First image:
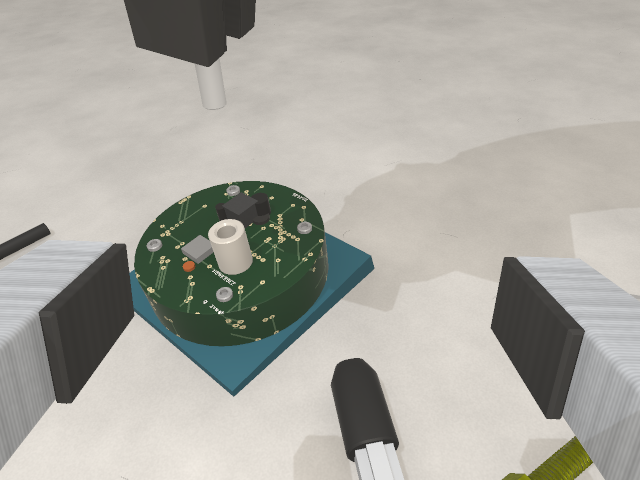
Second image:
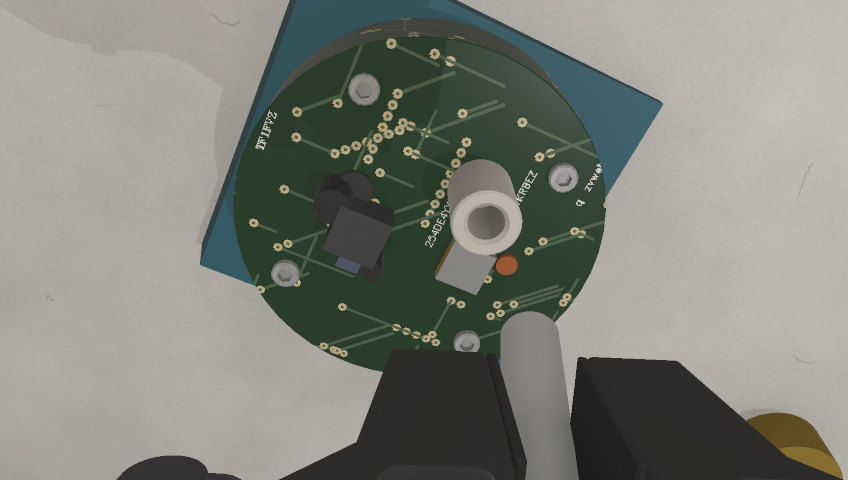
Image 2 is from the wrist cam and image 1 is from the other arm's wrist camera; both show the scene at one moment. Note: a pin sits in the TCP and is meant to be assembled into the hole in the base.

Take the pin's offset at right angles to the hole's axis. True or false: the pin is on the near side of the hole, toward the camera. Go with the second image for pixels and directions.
True
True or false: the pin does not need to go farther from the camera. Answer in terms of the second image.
False
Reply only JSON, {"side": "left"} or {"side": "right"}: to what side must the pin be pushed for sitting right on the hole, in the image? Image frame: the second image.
{"side": "left"}
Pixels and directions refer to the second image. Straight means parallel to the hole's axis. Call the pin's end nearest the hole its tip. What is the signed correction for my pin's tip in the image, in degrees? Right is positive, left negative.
-5°
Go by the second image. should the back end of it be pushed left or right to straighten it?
right
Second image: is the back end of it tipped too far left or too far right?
left
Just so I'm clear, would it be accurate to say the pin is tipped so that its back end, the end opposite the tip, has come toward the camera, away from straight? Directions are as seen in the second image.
Yes
